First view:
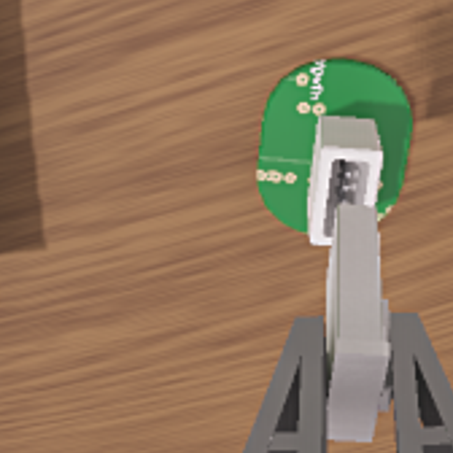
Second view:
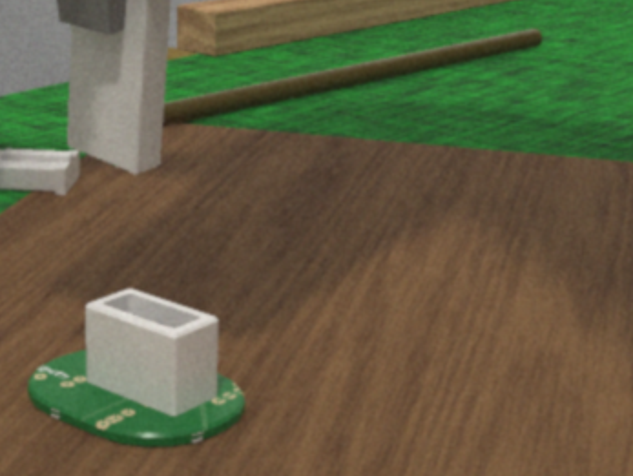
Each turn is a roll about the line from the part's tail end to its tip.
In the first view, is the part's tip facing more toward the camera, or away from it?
away
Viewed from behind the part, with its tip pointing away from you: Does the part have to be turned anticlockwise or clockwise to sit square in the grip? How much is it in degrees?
anticlockwise, 9 degrees
